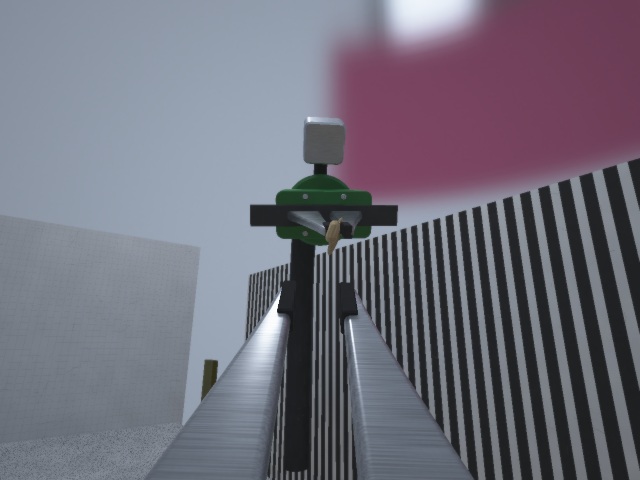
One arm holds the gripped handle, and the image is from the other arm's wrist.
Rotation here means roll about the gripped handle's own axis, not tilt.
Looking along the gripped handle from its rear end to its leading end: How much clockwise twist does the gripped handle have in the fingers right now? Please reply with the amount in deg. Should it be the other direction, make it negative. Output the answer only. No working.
-20
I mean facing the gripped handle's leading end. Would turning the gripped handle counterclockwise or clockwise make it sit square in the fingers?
counterclockwise
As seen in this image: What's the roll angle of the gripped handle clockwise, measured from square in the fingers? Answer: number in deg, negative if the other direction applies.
20
